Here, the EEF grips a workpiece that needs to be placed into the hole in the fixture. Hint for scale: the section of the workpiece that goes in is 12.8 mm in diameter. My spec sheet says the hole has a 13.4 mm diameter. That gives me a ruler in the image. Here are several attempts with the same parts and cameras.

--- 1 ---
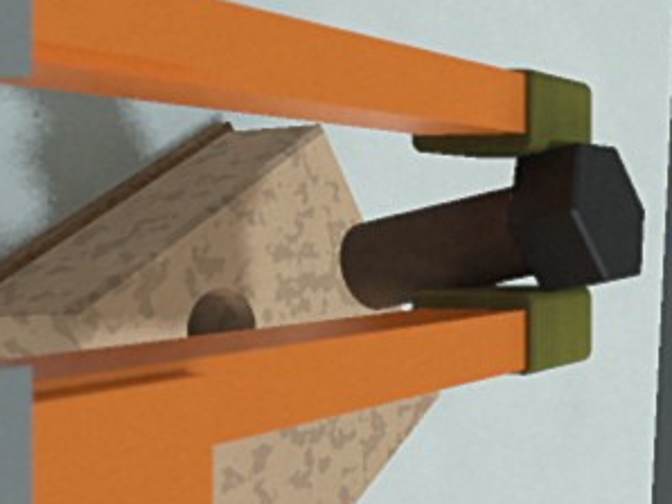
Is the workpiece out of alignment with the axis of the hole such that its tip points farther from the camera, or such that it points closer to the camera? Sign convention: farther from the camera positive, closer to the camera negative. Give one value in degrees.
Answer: 1
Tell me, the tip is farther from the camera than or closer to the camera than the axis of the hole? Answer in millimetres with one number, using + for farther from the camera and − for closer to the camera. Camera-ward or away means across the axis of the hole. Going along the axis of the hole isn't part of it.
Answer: -5
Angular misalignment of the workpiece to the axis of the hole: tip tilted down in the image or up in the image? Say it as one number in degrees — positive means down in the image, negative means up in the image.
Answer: 9
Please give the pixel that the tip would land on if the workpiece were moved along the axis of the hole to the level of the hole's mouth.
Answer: x=192, y=275

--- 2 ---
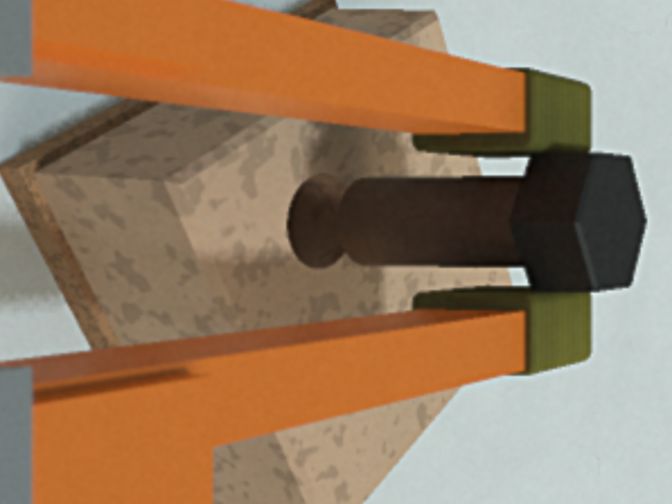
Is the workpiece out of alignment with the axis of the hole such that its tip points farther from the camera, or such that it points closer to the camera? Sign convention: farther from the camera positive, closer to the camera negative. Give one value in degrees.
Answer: 0
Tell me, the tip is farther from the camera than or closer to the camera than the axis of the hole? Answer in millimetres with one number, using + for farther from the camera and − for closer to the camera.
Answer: 4
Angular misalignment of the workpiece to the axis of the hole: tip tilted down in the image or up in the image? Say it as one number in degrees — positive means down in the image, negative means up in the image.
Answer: 3
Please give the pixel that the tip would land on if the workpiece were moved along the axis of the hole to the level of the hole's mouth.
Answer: x=344, y=220
